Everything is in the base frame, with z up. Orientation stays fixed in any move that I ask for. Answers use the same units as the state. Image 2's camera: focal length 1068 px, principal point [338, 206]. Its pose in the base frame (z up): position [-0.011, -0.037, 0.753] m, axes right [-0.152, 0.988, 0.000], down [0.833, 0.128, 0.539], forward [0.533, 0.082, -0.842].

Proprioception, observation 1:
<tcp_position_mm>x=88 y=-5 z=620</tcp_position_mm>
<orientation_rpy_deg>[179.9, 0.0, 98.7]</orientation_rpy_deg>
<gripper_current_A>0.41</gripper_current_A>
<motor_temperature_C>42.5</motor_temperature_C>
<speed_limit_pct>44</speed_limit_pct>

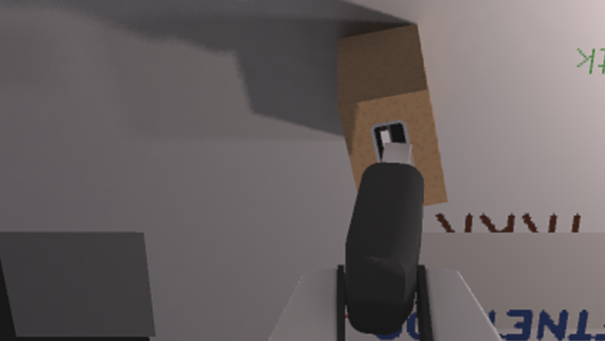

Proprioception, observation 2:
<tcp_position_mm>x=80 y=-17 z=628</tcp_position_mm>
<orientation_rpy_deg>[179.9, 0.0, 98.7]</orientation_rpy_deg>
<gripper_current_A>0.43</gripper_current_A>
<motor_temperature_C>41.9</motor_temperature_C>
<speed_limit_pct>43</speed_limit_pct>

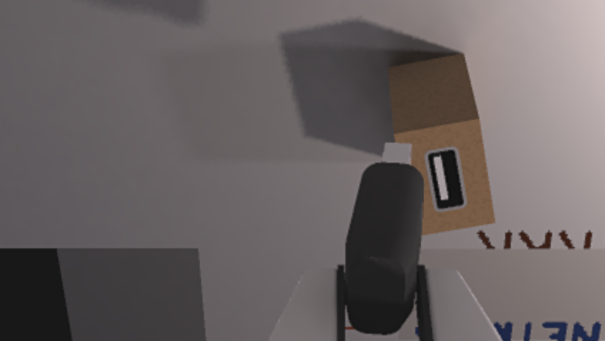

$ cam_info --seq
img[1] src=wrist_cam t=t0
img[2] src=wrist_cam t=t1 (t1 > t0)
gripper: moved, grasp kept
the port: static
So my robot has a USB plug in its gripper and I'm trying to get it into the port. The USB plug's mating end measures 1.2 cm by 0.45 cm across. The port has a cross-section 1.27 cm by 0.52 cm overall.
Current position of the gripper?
x=80 y=-17 z=628
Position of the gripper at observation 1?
x=88 y=-5 z=620
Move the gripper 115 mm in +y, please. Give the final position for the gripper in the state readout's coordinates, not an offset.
x=80 y=98 z=628
